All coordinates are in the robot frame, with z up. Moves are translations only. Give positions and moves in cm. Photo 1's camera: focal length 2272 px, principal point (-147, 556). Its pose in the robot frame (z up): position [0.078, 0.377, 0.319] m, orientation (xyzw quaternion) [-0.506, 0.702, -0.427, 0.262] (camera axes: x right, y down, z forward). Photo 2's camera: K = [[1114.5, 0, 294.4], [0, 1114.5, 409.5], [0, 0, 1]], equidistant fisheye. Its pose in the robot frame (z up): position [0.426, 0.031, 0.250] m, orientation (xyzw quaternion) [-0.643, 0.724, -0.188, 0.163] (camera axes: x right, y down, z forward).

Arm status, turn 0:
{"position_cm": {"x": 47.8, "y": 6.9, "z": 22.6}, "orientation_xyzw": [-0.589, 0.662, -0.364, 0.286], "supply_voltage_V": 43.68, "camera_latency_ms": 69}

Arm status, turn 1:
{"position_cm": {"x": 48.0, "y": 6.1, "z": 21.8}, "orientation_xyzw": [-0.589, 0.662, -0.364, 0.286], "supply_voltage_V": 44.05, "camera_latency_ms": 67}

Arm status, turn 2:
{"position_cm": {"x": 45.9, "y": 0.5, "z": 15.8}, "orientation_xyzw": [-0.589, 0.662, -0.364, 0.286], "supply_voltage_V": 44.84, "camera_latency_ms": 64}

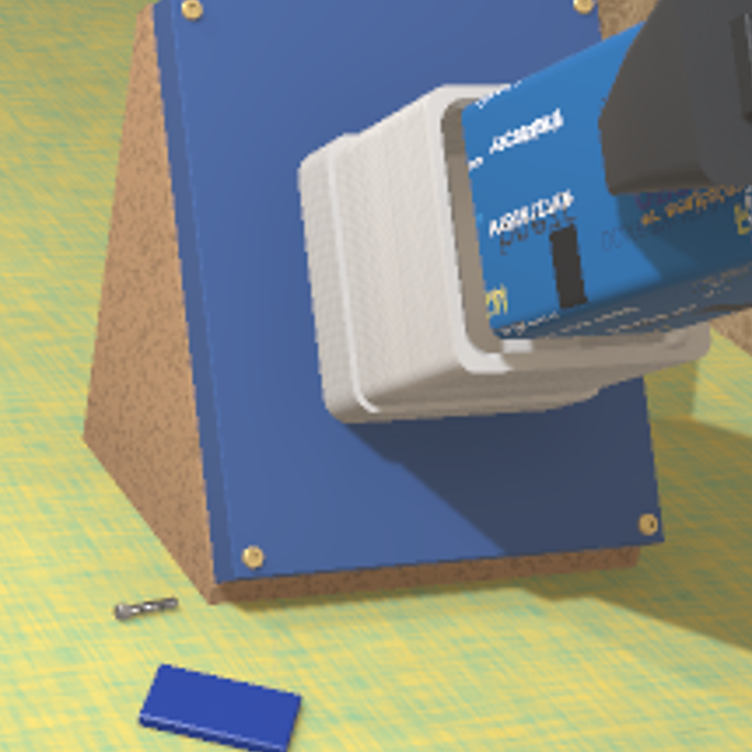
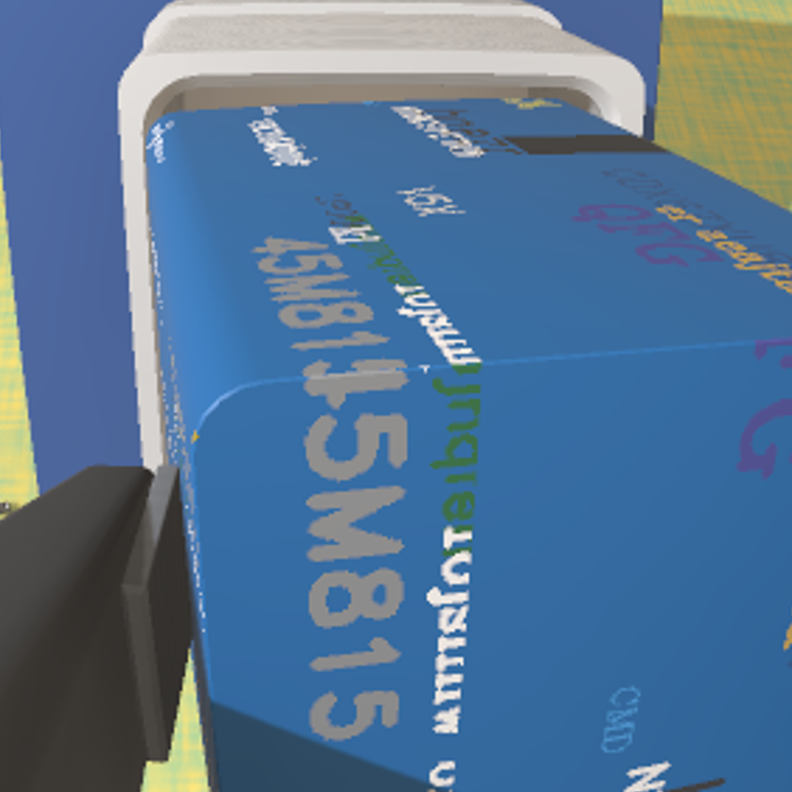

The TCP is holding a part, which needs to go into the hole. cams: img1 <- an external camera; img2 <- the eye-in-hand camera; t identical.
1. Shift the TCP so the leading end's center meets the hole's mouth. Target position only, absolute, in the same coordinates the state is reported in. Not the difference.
{"x": 46.2, "y": 0.2, "z": 15.5}
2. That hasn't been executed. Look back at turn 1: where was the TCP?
{"x": 48.0, "y": 6.1, "z": 21.8}
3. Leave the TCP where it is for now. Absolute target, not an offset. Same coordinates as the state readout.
{"x": 45.9, "y": 0.5, "z": 15.8}
